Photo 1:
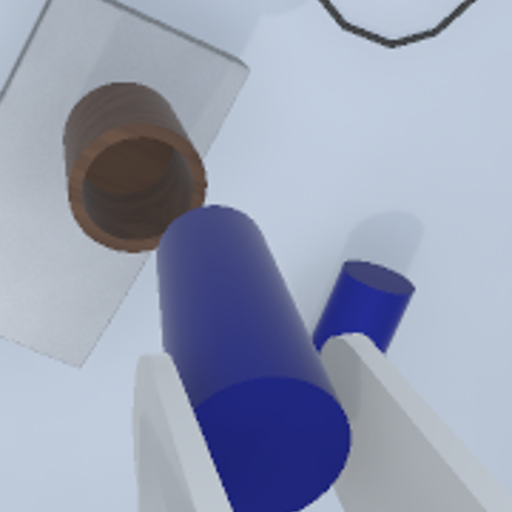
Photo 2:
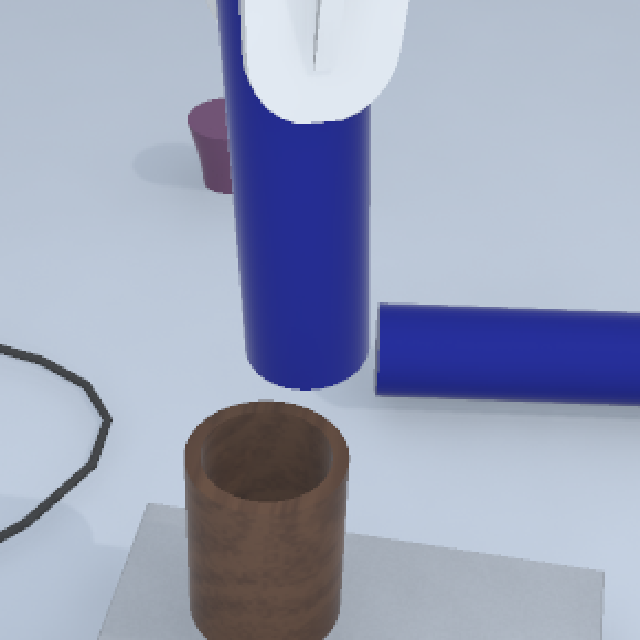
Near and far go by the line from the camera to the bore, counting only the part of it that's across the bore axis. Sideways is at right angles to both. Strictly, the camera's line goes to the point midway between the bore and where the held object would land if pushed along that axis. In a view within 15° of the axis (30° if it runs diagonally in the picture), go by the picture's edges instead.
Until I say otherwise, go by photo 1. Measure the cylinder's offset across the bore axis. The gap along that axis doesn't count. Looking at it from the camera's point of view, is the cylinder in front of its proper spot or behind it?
behind
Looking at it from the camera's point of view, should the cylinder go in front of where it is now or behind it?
front
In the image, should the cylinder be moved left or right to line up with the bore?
Left
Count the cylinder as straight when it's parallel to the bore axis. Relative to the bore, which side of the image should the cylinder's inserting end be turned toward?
Left
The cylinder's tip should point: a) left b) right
a
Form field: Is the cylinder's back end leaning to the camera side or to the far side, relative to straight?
The back end leans 6° to the camera side.
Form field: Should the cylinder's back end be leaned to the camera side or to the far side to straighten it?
The back end should be leaned 6° to the far side.
